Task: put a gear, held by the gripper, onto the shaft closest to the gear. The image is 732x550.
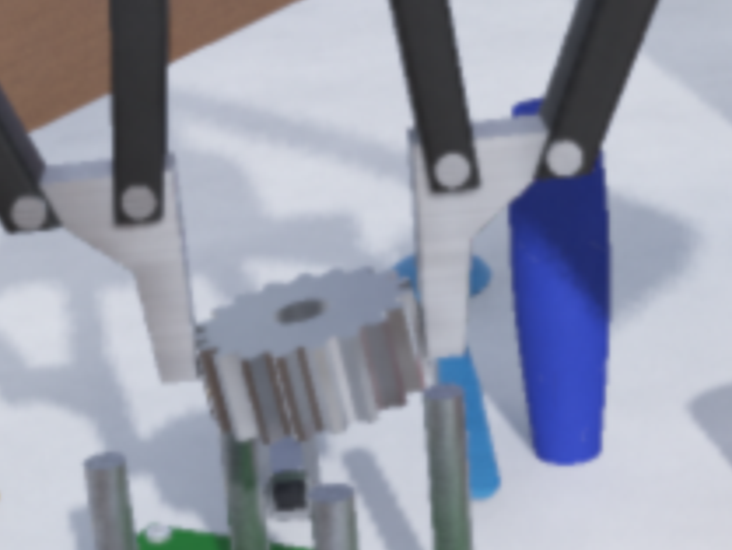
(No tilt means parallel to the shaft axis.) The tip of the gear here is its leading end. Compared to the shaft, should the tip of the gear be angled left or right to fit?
Left.
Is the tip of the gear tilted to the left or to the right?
The tip is tilted to the right.
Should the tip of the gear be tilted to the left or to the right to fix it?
The tip should be tilted to the left.
